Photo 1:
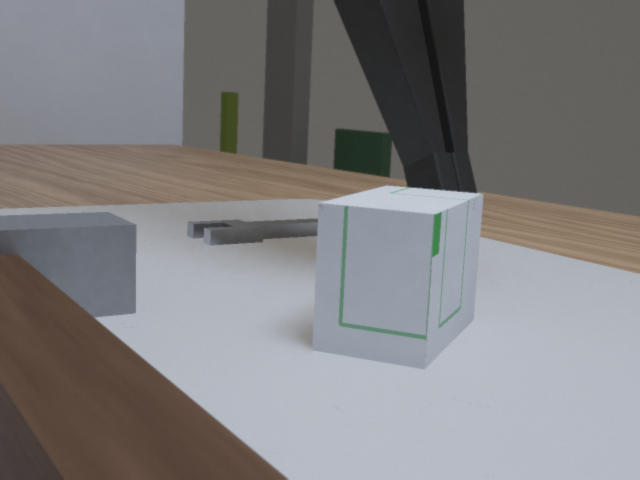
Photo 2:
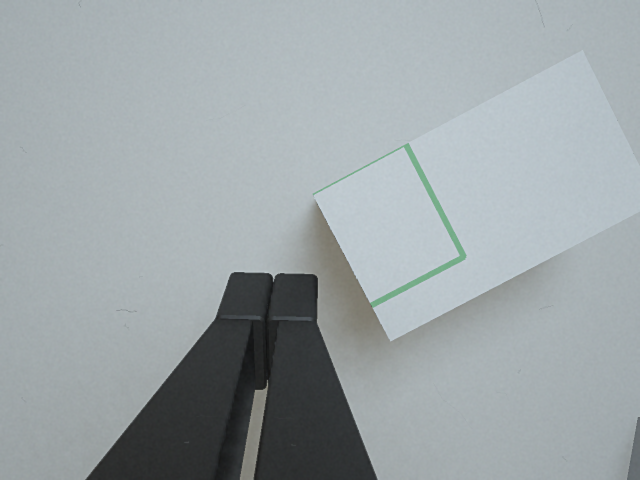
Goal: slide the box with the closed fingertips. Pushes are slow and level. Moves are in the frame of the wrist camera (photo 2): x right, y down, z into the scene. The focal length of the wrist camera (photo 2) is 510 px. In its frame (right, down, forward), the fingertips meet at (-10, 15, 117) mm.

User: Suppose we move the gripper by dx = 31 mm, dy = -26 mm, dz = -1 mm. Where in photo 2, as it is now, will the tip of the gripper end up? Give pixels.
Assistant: (411, 194)

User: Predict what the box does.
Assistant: It slides, and turns clockwise by about 20° (seen from above).

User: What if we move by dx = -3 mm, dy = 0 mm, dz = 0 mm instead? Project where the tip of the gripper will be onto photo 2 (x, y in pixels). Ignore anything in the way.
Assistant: (261, 306)
